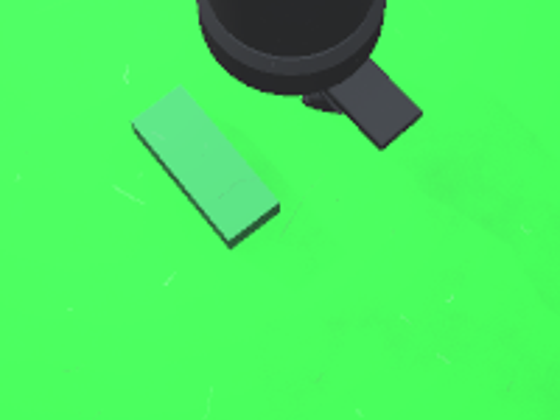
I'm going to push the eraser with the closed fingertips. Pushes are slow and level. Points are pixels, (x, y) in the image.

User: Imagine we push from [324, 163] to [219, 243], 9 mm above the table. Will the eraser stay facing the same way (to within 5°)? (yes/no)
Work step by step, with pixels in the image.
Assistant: In the image, it goes mostly left.
The center of mass is at [205, 167].
The push's line passes below the center of mass.
Pushing left, below the center of mass, turns it clockwise.
Answer: no
